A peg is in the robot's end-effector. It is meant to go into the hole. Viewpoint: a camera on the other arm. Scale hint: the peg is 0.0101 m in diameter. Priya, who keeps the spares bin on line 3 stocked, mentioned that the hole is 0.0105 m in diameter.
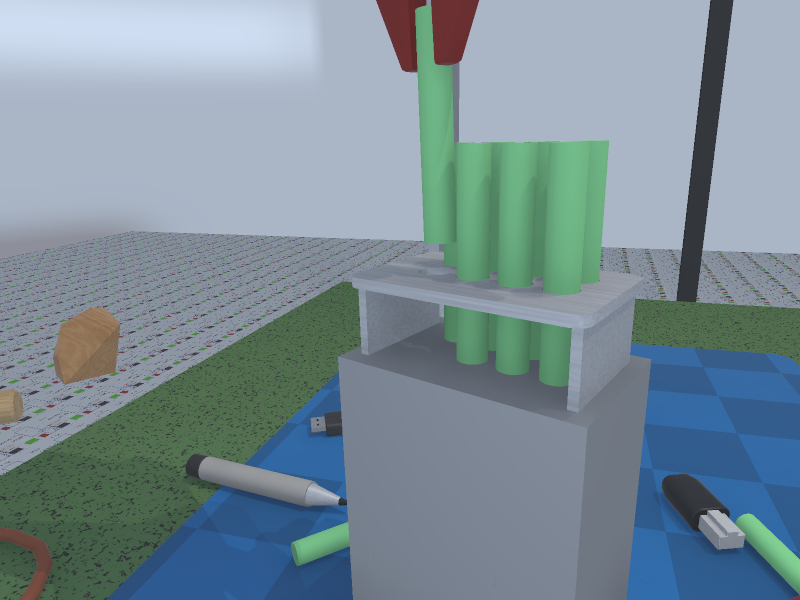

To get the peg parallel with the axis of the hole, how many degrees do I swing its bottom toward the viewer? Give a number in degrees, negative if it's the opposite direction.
-1.9
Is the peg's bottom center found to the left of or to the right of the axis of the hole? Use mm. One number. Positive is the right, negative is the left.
1.9
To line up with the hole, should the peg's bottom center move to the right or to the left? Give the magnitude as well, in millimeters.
Left, 1.9 mm
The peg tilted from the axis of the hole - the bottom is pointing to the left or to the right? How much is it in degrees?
Right, 1.4 degrees
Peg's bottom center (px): (440, 241)
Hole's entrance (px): (434, 271)
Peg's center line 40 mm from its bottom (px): (435, 106)
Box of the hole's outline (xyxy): [418, 267, 451, 275]
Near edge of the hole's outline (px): (434, 275)
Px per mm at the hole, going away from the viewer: 0.7
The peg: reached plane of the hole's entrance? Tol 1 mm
No
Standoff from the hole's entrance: 10.0 mm
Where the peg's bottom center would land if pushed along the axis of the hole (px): (440, 272)
